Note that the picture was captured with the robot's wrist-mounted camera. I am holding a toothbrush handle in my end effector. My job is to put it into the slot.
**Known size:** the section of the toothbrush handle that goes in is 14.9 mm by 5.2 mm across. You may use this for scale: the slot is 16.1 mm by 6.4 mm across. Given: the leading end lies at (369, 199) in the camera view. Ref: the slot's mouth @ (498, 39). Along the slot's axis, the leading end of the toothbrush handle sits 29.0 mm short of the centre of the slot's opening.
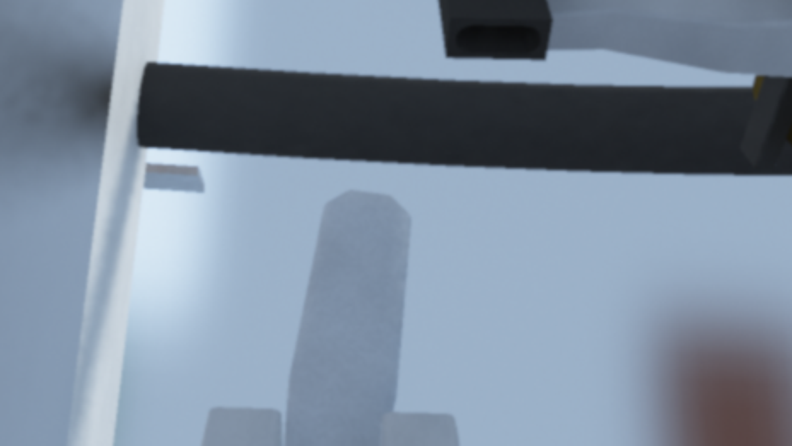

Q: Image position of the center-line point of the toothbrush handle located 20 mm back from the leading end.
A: (356, 287)
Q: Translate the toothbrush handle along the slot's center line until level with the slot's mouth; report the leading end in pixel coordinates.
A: (367, 91)
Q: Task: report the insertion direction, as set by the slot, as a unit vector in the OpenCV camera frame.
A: [0.03, -0.57, 0.82]
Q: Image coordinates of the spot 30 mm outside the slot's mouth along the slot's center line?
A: (521, 148)
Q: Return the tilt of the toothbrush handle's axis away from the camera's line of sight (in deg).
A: 42
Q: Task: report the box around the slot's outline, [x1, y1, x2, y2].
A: [455, 25, 541, 53]
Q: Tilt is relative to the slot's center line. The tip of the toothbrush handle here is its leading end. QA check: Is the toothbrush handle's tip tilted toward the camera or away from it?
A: The tip is tilted 5° away from the camera.
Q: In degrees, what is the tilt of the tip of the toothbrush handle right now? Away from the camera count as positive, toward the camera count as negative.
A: +5°
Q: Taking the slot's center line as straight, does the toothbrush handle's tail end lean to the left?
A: Yes
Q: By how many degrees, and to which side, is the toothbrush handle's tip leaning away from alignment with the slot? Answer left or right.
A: 6 degrees, right
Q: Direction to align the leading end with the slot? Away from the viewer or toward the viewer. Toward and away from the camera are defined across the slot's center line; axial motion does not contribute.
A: Toward
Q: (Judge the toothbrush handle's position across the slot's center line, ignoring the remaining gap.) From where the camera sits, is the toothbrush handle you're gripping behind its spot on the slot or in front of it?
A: Behind
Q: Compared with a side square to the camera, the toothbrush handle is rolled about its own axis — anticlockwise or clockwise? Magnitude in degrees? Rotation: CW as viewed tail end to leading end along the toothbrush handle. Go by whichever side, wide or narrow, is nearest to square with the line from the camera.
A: 2° anticlockwise
